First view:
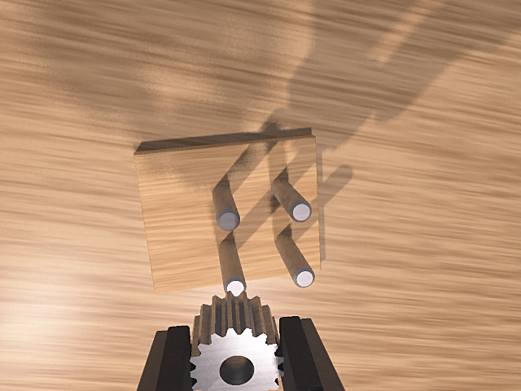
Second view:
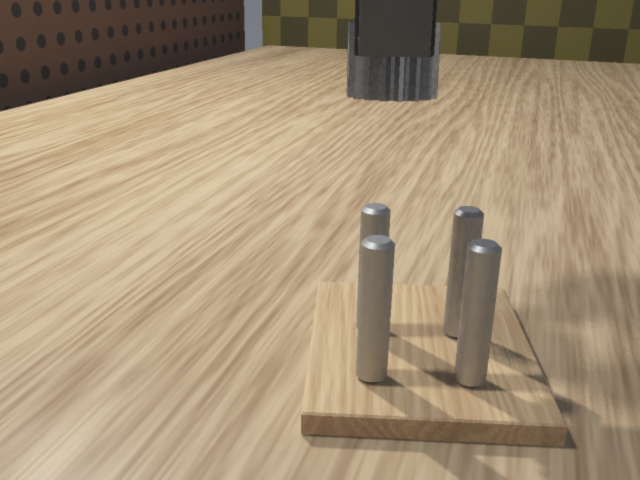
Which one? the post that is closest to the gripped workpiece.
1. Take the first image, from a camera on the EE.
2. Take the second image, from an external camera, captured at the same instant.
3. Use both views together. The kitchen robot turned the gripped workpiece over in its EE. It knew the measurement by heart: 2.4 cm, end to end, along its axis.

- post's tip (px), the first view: (235, 288)
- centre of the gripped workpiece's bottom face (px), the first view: (234, 327)
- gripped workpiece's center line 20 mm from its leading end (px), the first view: (236, 362)
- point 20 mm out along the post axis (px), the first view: (240, 310)
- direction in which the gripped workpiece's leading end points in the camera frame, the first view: [-0.09, -0.27, 0.96]
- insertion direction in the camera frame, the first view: [-0.15, -0.25, 0.96]
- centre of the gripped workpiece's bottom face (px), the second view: (391, 96)
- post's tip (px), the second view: (376, 206)
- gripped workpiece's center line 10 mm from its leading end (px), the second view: (392, 66)
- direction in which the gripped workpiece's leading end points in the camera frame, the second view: [-0.01, 0.95, 0.30]
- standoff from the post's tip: 37.7 mm
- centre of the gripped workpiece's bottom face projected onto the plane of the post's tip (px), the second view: (385, 203)
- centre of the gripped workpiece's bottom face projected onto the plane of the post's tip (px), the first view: (226, 282)

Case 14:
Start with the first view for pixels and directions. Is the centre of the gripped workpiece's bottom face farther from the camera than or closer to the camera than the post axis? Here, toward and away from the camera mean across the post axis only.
closer

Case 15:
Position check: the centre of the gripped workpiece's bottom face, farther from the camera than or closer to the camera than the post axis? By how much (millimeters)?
closer, 3.8 mm

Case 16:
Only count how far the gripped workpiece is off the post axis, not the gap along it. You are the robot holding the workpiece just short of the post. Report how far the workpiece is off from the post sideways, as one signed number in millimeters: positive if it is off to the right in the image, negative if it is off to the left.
-3.4 mm

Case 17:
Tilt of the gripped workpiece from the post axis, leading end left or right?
right

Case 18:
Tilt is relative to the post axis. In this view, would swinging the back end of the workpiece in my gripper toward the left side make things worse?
Yes

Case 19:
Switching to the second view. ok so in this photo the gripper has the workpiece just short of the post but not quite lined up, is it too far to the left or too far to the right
too far to the right

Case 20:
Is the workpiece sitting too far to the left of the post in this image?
No
